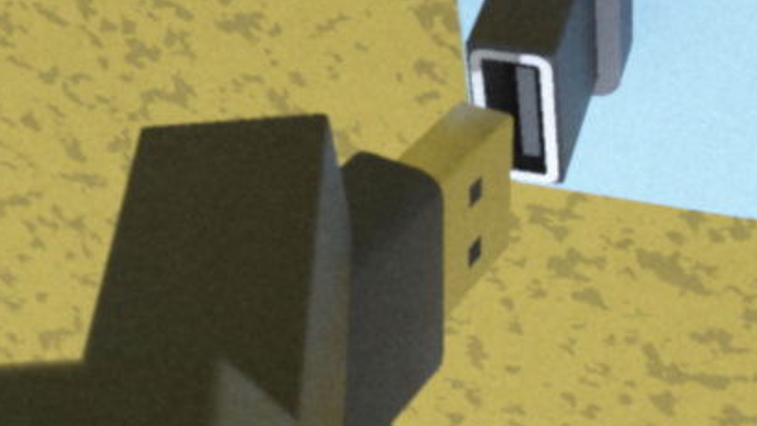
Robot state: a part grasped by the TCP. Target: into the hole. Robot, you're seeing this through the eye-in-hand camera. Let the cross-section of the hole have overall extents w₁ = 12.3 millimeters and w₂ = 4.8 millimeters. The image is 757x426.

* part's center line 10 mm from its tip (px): [416, 244]
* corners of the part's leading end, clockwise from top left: [460, 97], [514, 114], [510, 247], [459, 229]
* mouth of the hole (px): [515, 118]
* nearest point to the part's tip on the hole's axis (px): [490, 184]
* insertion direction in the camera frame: [0.30, -0.66, 0.69]
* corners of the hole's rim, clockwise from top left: [479, 56], [540, 64], [548, 176], [491, 167]
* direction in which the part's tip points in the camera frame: [0.52, -0.43, 0.74]
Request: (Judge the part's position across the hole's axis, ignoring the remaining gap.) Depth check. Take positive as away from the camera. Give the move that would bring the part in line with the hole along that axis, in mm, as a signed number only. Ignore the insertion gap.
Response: +1.0
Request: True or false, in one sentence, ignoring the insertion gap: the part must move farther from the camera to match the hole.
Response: True, it must move farther from the camera.
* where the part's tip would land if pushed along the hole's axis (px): [510, 107]
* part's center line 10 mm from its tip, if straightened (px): [447, 276]
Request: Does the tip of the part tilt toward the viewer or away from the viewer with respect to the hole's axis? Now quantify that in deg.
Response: away, 9°
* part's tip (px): [485, 173]
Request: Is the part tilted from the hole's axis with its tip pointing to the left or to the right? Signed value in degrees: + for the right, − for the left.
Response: 16
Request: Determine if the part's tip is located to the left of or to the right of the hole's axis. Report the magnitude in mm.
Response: left, 0.6 mm
